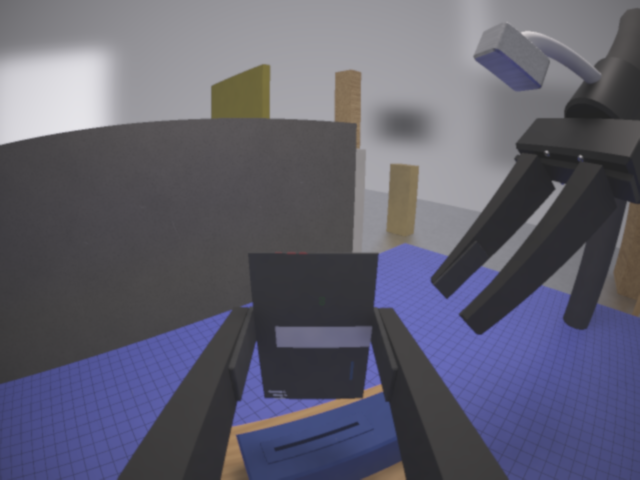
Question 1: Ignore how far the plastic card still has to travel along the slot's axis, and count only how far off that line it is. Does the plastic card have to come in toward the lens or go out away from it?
in
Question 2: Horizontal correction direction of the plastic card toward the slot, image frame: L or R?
R
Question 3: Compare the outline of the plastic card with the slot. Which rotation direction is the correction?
Counterclockwise
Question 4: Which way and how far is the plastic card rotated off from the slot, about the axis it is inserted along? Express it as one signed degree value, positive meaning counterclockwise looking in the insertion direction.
-22°
